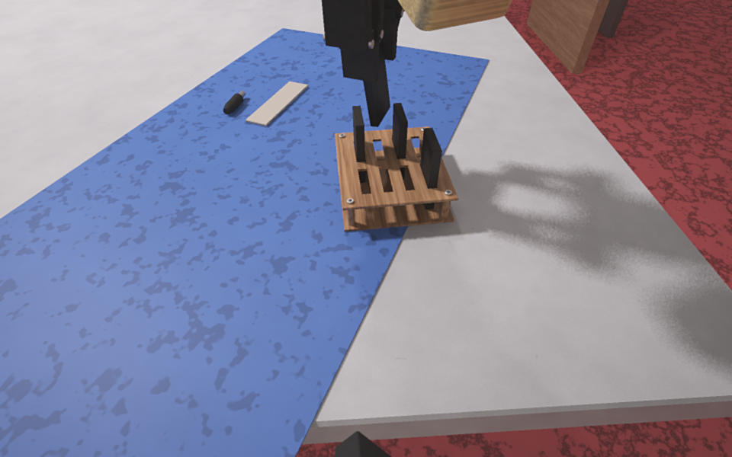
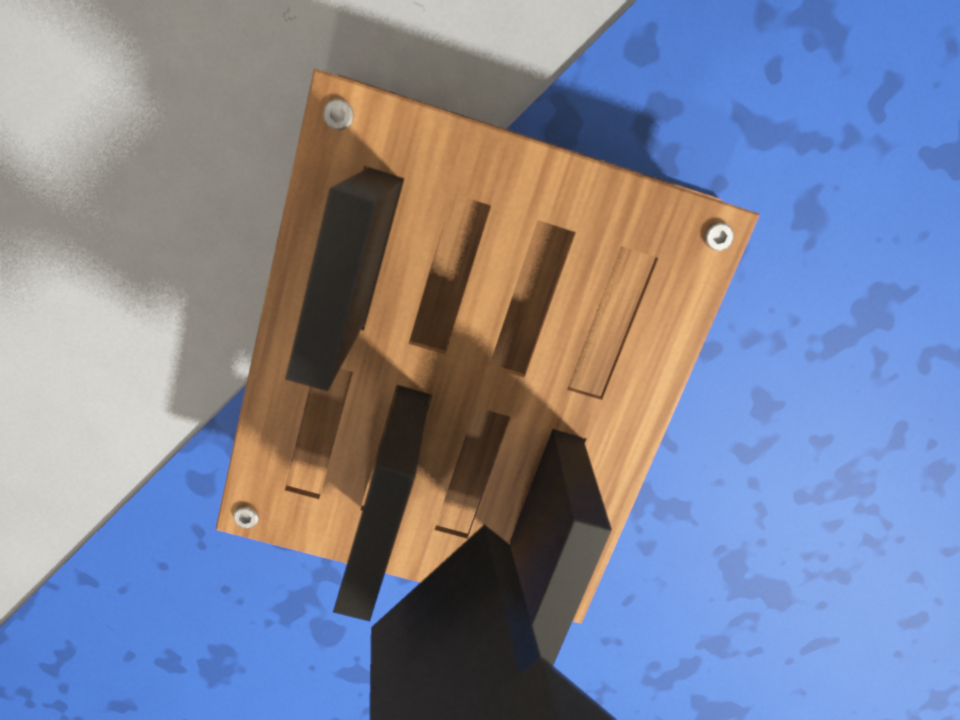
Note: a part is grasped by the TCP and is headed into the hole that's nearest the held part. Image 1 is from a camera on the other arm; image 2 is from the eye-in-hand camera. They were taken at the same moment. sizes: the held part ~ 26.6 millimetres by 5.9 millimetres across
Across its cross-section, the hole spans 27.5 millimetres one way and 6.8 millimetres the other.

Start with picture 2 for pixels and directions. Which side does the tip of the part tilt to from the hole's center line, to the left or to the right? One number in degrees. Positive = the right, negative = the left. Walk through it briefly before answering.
Tip at (439, 585)
20 mm back along its center line: (450, 680)
If it were straight, that would be at (431, 677)
The difference has a component of 19.1 px to the right
At about 7.24 px/mm, that's 19.1 / 7.24 = 2.6 mm
Its back end leans asin(2.6 / 20) = 7° that way, so its tip points to the left
So: -7

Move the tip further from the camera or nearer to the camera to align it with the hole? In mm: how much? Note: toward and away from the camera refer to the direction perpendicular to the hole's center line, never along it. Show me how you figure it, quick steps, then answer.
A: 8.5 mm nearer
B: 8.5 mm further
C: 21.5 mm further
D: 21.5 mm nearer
Picture 2: tip at (439, 585), hole at (471, 475)
Picture 1: tip at (380, 116), hole at (379, 149)
Let g be the gap along the axis, d the offset away from picture 2's camera, and s the offset to the right in picture 2
s ≈ -4.5 mm
In picture 2 it looks 18.0 mm out along the axis: 0.48 g + 0.88 d + 0.03 s = 18.0
In picture 1 it looks 23.7 mm out along the axis: 0.82 g + 0.53 d - 0.21 s = 23.7
Solving: g = 22.3 mm, d = 8.5 mm
So: A

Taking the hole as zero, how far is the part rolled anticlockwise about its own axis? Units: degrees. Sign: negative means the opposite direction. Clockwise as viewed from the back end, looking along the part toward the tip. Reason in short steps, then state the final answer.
Across its tip, its midline runs from (384, 635) to (496, 533)
Matched to the hole, that would run from (417, 647) to (462, 518)
So it's rolled about 28° clockwise
So: -28

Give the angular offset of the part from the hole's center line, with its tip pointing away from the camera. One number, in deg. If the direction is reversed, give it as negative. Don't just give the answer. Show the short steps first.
Tip at (439, 585)
20 mm back along its center line: (450, 680)
If it were straight, that would be at (431, 677)
The difference has a component of 3.3 px further from the camera
At about 5.73 px/mm, that's 3.3 / 5.73 = 0.6 mm
Its back end leans asin(0.6 / 20) = 2° that way, so its tip points nearer to the camera
So: -2
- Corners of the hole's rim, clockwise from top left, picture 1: (372, 139), (381, 139), (386, 160), (376, 160)
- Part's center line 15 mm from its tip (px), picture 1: (378, 98)
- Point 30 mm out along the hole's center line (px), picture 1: (379, 113)
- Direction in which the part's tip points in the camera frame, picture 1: [0.15, 0.67, 0.73]
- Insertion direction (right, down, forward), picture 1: [0.02, 0.69, 0.72]
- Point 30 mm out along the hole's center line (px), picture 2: (469, 572)
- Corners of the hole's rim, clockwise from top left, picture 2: (475, 406), (510, 416), (467, 538), (434, 530)
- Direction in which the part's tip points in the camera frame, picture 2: [-0.13, -0.36, 0.92]
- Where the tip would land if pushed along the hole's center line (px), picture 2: (445, 512)
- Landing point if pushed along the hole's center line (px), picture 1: (380, 142)

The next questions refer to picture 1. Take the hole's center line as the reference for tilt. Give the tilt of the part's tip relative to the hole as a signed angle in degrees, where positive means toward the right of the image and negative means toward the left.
+8°
